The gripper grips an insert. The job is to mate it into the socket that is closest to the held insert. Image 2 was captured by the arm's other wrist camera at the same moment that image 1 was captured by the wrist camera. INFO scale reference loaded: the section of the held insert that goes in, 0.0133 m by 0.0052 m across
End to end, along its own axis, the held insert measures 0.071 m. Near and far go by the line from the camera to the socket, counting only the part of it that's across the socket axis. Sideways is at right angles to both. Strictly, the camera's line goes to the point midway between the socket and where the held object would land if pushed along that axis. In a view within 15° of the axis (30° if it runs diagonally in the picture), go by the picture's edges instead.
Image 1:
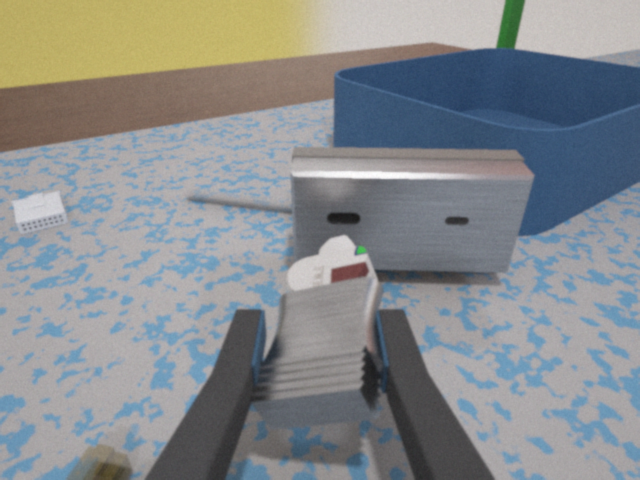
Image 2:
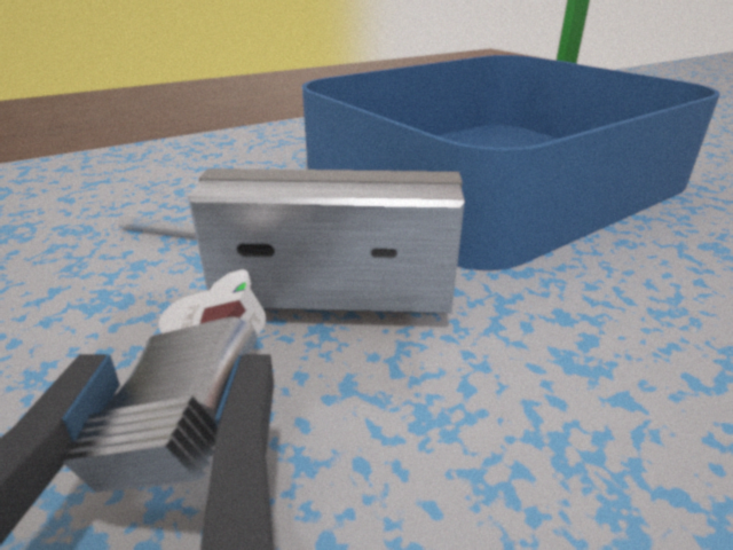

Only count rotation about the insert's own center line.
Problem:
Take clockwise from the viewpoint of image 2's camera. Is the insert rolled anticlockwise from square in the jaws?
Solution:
Yes
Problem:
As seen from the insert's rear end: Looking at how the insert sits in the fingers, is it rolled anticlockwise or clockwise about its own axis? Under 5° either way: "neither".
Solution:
Anticlockwise
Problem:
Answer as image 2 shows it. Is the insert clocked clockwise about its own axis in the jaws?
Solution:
No
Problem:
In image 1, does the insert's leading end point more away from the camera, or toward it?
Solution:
Away
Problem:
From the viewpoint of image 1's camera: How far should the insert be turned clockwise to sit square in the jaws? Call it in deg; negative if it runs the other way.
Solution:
21
